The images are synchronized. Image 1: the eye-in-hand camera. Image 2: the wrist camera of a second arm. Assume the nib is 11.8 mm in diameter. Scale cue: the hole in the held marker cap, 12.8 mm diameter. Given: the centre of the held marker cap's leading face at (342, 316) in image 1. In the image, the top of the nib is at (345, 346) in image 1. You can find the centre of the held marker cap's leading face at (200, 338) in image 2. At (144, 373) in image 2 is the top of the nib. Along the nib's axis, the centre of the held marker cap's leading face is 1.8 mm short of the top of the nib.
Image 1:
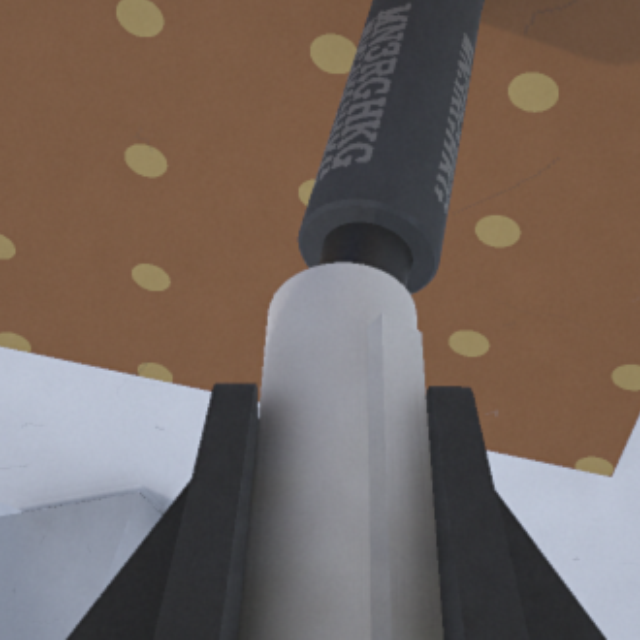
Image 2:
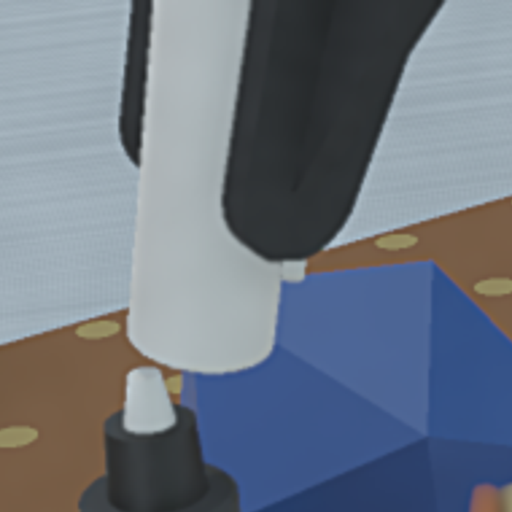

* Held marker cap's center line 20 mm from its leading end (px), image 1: (340, 469)
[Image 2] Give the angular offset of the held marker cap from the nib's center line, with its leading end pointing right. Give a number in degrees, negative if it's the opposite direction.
-10
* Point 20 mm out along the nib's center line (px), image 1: (307, 504)
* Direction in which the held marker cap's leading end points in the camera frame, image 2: [-0.10, 0.79, 0.61]
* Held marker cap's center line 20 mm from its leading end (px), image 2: (217, 172)
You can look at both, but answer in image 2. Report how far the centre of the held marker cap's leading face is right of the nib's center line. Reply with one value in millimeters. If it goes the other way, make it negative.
+6.7
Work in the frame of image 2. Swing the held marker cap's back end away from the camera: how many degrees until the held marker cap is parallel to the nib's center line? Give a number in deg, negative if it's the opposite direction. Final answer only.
+6
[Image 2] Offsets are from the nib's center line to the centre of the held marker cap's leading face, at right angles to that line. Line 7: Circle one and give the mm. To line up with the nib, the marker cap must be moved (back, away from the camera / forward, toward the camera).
Forward, toward the camera, 4.1 mm
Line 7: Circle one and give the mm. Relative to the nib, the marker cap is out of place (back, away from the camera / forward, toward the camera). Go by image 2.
Back, away from the camera, 4.1 mm
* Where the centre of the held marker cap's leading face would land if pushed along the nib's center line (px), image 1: (345, 303)
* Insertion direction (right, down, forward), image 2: [0.09, 0.85, 0.53]
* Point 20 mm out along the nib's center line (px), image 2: (124, 200)
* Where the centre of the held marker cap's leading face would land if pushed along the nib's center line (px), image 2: (201, 353)
